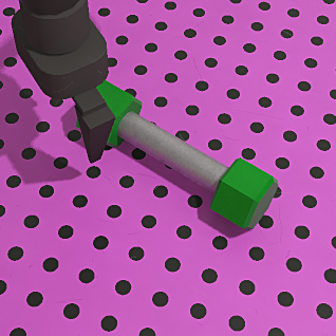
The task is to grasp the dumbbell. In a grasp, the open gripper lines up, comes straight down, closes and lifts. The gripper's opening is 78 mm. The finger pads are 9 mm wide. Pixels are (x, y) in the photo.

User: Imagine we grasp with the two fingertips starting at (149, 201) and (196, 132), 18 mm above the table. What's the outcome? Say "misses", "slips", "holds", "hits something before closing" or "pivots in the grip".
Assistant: holds
